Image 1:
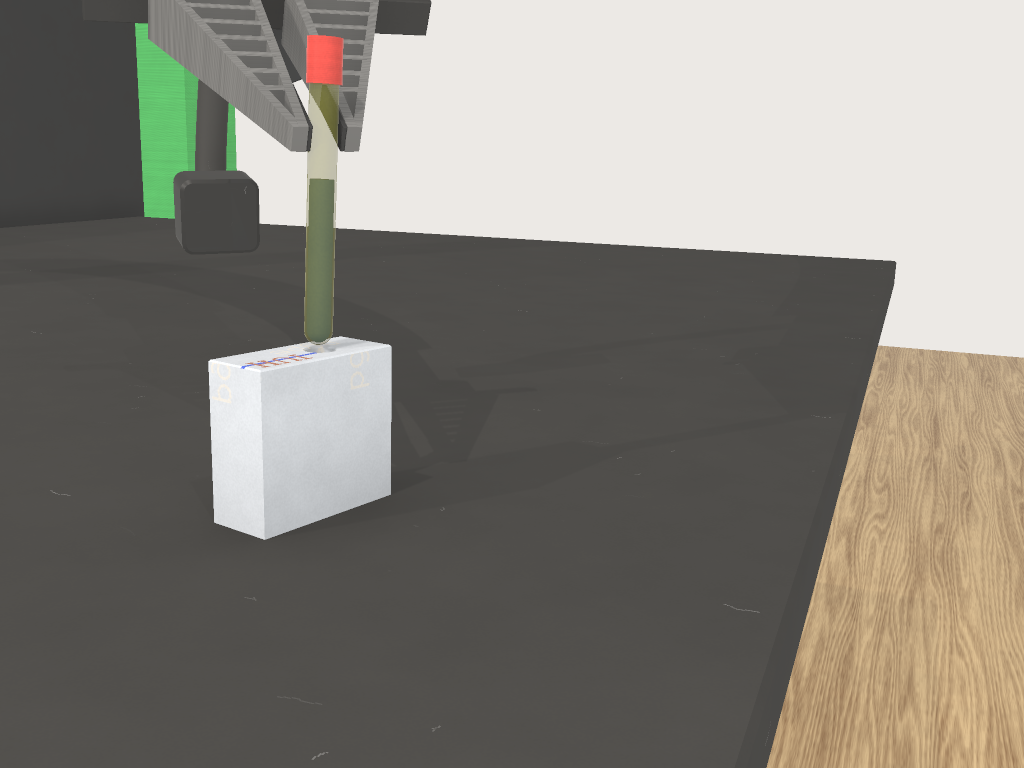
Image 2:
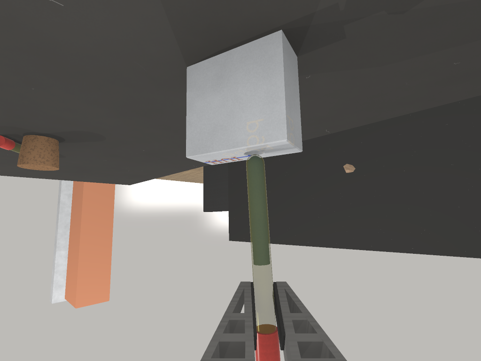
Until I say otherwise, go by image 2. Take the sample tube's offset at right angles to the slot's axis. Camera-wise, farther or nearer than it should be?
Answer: Nearer
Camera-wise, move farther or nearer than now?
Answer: Farther
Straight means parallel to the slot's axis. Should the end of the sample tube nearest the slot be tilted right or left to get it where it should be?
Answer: right
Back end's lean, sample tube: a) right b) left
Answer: a
